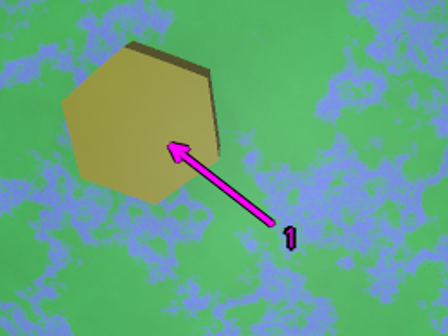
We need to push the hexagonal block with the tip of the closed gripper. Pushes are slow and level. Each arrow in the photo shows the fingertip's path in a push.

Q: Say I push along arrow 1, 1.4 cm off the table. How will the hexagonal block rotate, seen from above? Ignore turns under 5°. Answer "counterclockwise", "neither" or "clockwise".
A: neither
